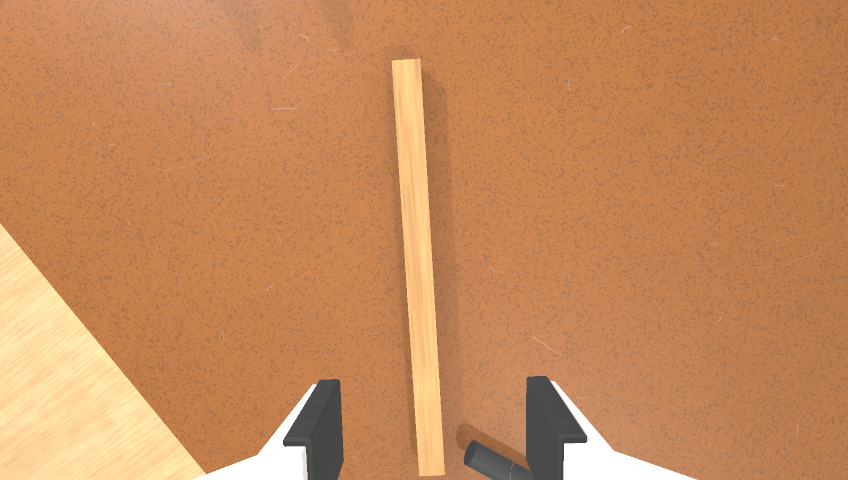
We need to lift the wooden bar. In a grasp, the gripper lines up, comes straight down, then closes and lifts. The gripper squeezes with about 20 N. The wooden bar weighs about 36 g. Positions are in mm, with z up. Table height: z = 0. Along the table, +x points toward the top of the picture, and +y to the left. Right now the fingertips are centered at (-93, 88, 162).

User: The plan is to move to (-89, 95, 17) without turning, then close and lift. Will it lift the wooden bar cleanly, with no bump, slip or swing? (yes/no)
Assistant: no

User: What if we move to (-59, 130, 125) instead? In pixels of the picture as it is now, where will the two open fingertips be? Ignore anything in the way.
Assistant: (239, 260) and (374, 258)

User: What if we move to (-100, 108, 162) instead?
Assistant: (263, 446) and (444, 444)

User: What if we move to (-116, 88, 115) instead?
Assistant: (371, 410) and (492, 409)

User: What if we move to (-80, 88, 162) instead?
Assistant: (341, 371) and (527, 368)

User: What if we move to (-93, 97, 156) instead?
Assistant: (315, 408) and (488, 406)

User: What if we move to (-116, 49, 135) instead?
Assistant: (485, 443) and (626, 441)

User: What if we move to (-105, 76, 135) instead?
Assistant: (401, 409) and (544, 407)

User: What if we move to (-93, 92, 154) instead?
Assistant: (336, 405) and (506, 403)
